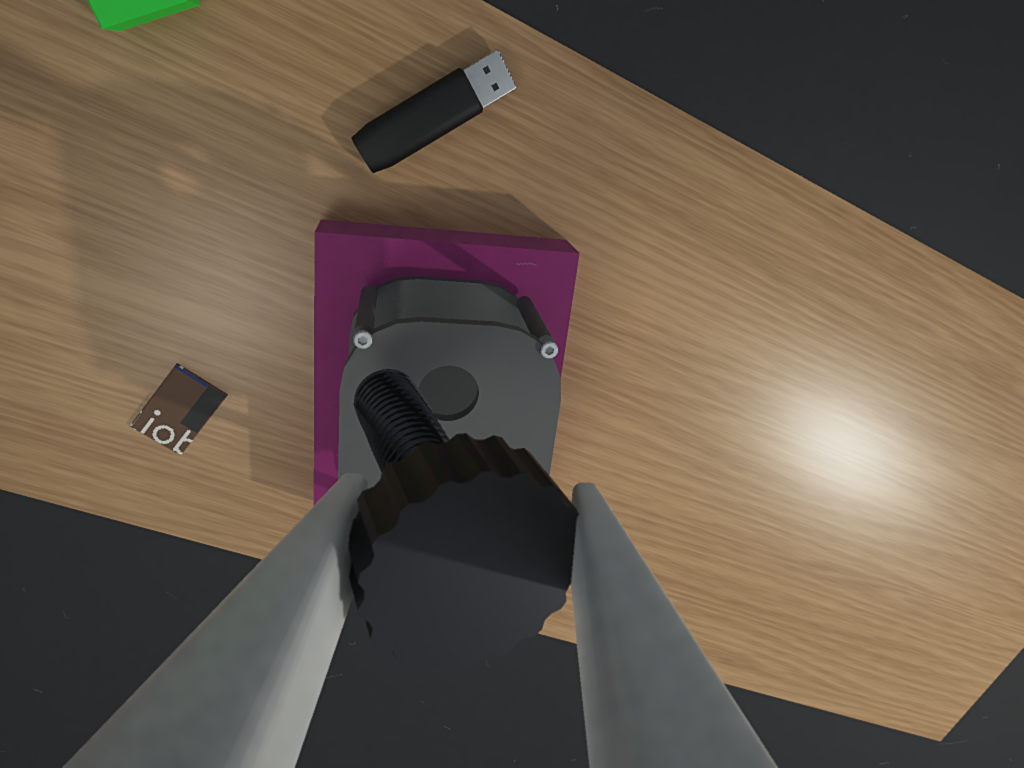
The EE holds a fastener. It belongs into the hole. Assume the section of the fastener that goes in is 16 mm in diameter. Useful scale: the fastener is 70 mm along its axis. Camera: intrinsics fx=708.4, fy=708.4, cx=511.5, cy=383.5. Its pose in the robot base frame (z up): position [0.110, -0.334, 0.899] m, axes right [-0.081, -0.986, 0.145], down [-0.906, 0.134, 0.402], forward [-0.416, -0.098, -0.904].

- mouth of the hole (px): (448, 393)
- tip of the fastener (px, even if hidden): (385, 397)
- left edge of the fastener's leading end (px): (355, 402)
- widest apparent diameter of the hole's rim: 61 px
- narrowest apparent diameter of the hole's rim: 55 px
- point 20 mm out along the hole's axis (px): (453, 428)
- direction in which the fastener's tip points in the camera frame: [-0.36, -0.39, 0.85]
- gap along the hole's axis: 13 mm
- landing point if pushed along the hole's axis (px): (386, 377)
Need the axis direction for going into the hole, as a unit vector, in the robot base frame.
[0.00, 0.00, -1.00]
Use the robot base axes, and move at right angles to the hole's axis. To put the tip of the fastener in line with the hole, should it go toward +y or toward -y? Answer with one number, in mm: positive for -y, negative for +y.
15
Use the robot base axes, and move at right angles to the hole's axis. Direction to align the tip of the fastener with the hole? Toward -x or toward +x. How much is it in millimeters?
7 mm -x
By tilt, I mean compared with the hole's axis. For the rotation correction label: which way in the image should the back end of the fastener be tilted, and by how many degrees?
Left, 12.9°
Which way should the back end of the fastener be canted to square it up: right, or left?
It should be canted left.
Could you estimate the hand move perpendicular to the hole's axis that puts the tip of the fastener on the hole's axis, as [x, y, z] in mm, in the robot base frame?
[-7.2, -15.4, 0.0]
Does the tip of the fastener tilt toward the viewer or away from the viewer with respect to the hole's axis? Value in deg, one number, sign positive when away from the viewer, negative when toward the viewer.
-0.8
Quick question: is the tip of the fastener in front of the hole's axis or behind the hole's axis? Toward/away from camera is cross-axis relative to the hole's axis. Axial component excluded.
in front
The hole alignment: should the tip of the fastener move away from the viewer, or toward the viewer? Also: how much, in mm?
6 mm away
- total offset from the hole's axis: 17 mm
